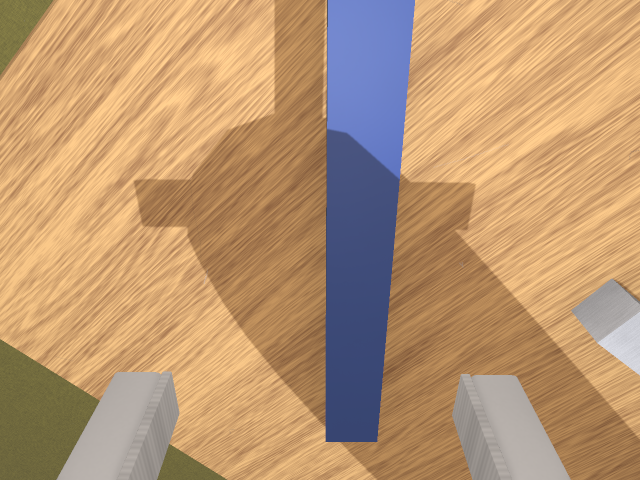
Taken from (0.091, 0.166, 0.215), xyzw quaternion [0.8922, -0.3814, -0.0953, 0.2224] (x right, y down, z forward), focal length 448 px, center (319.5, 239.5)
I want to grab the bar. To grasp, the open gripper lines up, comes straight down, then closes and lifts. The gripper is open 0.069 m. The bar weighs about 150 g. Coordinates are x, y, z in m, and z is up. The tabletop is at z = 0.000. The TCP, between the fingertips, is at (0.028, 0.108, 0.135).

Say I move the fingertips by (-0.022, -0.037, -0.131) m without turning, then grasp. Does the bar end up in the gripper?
Yes

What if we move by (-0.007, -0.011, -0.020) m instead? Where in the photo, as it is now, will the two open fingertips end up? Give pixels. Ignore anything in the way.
(211, 372) and (442, 374)

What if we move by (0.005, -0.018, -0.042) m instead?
(263, 315) and (467, 317)

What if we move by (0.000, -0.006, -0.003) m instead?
(200, 394) and (467, 396)

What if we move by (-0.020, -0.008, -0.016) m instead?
(172, 398) and (402, 400)

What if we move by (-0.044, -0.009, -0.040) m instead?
(158, 382) and (347, 384)

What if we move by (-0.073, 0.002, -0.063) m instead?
(115, 365) and (277, 366)

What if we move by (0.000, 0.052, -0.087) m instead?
(127, 146) and (308, 148)
